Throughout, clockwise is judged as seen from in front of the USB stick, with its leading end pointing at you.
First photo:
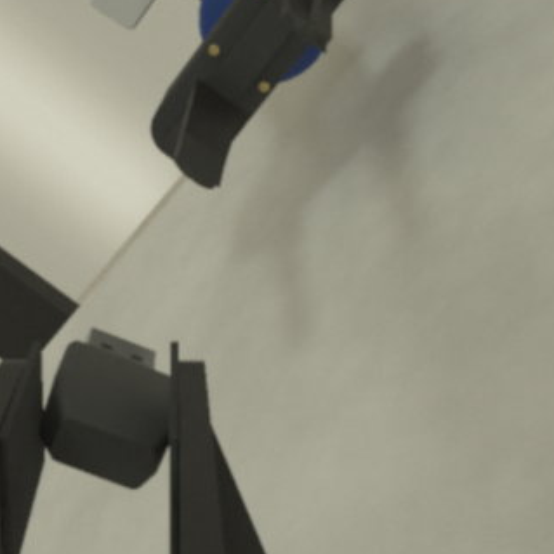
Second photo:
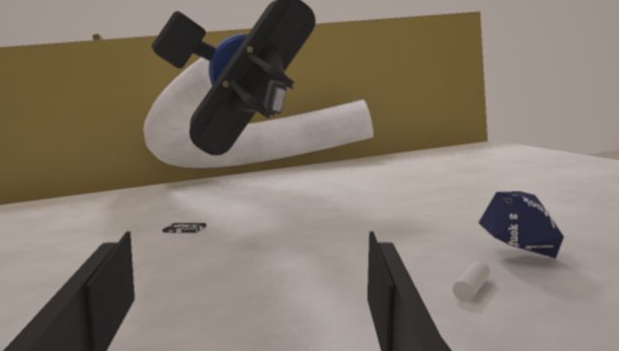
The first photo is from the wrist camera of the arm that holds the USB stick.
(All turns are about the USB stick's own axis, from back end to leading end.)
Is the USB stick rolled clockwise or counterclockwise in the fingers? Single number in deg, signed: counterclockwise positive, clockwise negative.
22

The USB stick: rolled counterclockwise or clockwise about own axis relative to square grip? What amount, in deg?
22 deg counterclockwise
